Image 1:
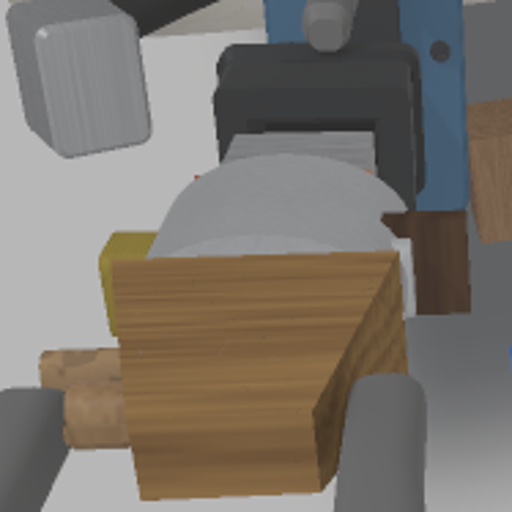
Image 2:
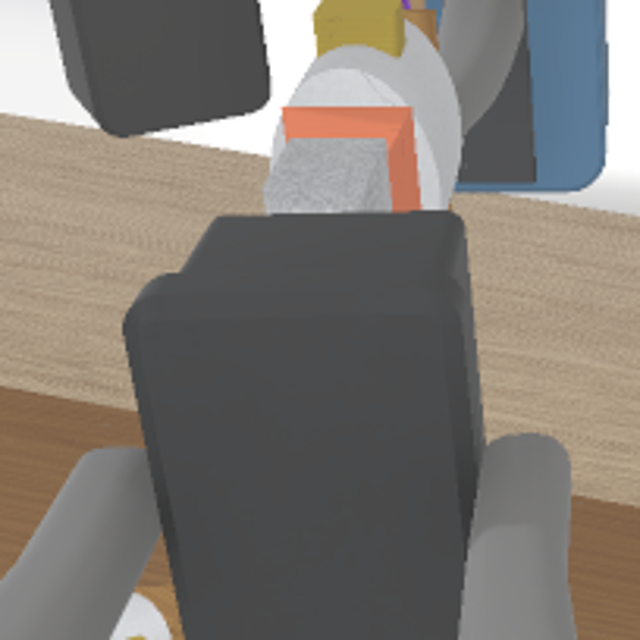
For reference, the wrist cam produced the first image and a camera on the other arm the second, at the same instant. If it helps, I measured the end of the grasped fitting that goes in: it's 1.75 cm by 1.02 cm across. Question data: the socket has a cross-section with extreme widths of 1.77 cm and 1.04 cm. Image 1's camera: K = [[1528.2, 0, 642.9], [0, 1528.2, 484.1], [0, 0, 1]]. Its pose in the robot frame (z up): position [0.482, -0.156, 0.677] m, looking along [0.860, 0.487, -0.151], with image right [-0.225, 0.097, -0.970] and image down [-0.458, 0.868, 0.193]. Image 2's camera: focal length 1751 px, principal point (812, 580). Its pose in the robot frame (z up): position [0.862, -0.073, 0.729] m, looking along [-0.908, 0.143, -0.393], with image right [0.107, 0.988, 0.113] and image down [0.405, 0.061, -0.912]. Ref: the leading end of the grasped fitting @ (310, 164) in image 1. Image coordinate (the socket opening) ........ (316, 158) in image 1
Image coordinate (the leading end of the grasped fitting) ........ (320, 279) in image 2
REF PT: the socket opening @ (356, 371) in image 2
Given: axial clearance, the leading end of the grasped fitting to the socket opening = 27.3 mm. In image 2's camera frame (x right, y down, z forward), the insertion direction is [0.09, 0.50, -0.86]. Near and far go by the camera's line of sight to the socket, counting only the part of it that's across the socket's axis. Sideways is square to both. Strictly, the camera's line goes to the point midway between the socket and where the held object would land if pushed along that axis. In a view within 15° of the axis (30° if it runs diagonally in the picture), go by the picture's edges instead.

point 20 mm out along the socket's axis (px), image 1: (308, 200)
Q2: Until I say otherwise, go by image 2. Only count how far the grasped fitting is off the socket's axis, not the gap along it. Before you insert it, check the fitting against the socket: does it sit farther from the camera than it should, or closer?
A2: Farther
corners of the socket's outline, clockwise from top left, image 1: (252, 125), (374, 123), (379, 191), (259, 193)
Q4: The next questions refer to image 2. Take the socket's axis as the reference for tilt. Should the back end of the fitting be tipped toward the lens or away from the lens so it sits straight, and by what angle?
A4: Away from the lens, 2°
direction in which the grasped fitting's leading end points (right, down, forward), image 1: [-0.10, -0.49, 0.87]
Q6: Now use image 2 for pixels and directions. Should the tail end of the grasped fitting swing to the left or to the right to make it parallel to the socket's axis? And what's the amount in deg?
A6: 0°
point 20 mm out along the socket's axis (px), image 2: (383, 290)
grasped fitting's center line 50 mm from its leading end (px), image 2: (383, 131)
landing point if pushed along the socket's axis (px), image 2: (274, 387)
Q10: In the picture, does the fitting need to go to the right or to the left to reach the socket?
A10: It needs to go to the right.
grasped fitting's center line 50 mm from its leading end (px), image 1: (267, 311)
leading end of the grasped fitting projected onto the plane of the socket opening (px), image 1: (322, 110)
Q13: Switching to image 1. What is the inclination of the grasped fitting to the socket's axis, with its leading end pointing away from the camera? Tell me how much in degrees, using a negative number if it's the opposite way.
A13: -1
